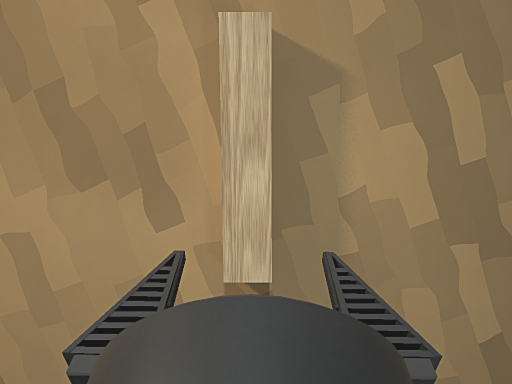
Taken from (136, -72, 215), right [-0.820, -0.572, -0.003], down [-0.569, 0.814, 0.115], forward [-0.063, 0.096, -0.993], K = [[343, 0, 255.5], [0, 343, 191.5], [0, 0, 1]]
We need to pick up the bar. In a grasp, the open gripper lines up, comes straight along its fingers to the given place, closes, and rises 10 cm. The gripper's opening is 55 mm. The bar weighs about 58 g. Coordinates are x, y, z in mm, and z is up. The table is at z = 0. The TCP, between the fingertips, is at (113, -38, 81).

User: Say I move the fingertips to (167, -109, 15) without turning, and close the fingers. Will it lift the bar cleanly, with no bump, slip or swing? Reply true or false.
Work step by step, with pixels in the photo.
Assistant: Open fingertips: (200, 66) and (298, 67)
Their height above the table: 15 mm
Way in: clear.
The fingers overlap it by 11 mm from their tips.
Width at the pads: 27 mm
Once gripped, the pads press on it head-on.
Weight: about 58 g
Center of mass: (247, 153)
The pads can hold that.
Answer: true

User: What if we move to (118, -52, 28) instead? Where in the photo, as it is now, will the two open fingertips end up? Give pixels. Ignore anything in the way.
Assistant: (212, 200) and (312, 201)

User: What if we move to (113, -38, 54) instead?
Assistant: (197, 238) and (311, 239)
